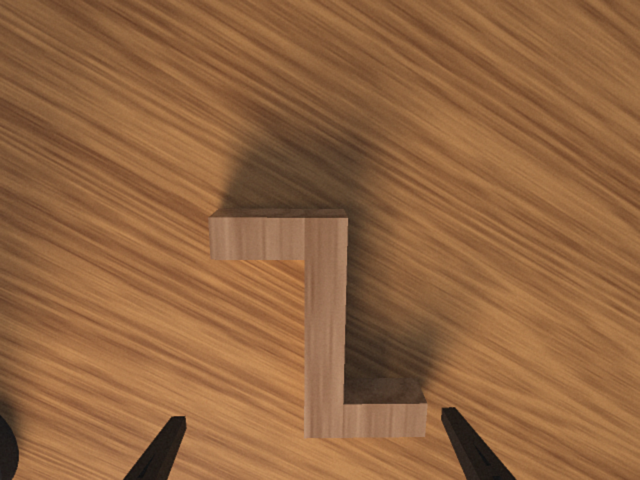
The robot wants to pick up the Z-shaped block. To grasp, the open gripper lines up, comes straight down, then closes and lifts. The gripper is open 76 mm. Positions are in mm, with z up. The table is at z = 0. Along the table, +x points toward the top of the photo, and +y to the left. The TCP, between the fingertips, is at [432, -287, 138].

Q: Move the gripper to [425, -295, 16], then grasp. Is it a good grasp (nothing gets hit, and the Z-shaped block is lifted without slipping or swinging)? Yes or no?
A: Yes
